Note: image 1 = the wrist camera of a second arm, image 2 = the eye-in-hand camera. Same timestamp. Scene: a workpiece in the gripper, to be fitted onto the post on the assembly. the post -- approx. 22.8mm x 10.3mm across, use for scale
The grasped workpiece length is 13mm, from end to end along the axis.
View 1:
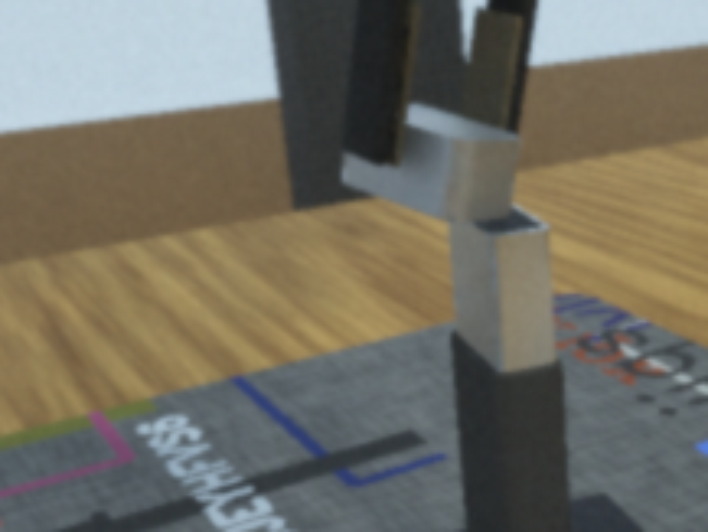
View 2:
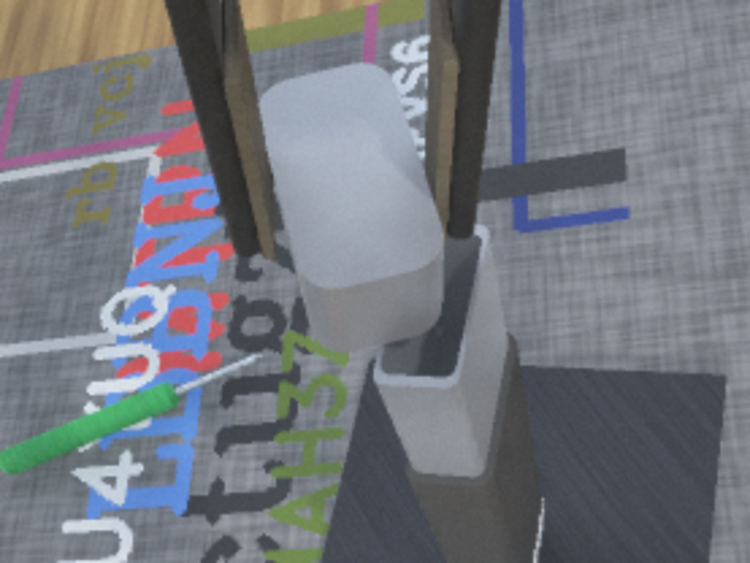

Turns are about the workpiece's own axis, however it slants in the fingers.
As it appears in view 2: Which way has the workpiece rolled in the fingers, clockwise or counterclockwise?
counterclockwise
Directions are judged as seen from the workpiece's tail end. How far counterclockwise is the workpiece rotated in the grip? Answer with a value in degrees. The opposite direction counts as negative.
10
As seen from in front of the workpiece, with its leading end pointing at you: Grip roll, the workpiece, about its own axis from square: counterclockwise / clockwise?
clockwise
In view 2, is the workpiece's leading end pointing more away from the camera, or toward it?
away
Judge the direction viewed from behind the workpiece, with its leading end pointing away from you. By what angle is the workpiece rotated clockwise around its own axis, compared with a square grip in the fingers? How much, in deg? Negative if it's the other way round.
-10
